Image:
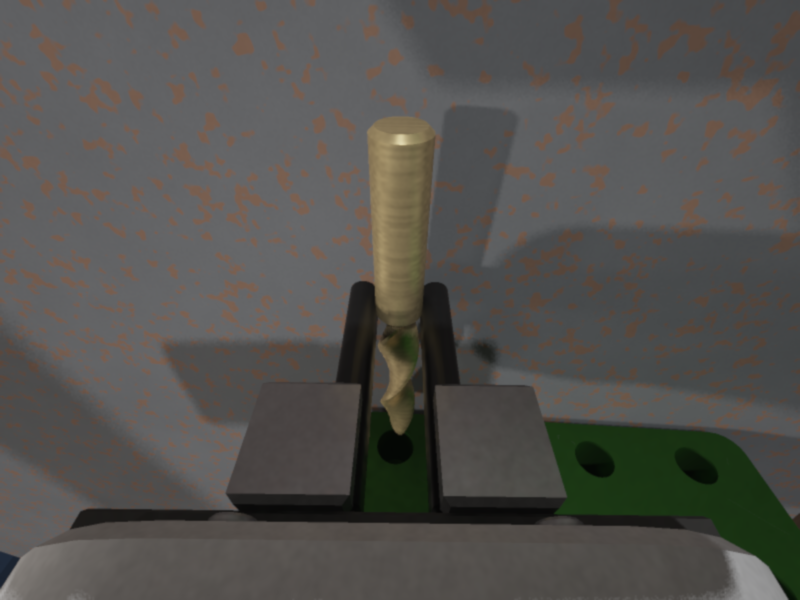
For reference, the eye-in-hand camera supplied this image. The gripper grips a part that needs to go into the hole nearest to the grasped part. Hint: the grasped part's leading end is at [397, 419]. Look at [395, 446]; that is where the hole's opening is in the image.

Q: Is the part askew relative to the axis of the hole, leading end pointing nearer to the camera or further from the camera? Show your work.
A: Leading end at [397, 419]
50 mm back along its center line: [398, 318]
If it were straight, that would be at [402, 311]
The difference has a component of 7.3 px nearer to the camera
At about 2.73 px/mm, that's 7.3 / 2.73 = 2.7 mm
Its rear end leans asin(2.7 / 50) = 3° that way, so its leading end points further from the camera
Answer: Further

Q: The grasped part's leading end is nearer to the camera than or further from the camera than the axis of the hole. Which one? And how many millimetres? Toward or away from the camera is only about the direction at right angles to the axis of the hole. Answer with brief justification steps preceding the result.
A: Leading end at [397, 419], hole at [395, 446]
Gap along the axis ≈ 12.0 mm
Pushed straight in, it lands at [396, 437]
Its miss has a component of 8.5 px further from the camera
Scale that way ≈ 2.63 px/mm
Offset = 8.5 / 2.63 = 3.2 mm
Answer: 3.2 mm further

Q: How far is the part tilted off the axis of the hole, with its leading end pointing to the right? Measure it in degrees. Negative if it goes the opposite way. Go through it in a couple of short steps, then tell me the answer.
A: Leading end at [397, 419]
50 mm back along its center line: [398, 318]
If it were straight, that would be at [402, 311]
The difference has a component of 2.9 px to the left
At about 4.02 px/mm, that's 2.9 / 4.02 = 0.7 mm
Its rear end leans asin(0.7 / 50) = 1° that way, so its leading end points to the right
Answer: 1
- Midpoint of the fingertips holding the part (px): [399, 297]
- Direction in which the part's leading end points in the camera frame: [-0.01, 0.73, 0.69]
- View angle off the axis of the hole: 27°
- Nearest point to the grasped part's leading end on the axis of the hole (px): [396, 428]
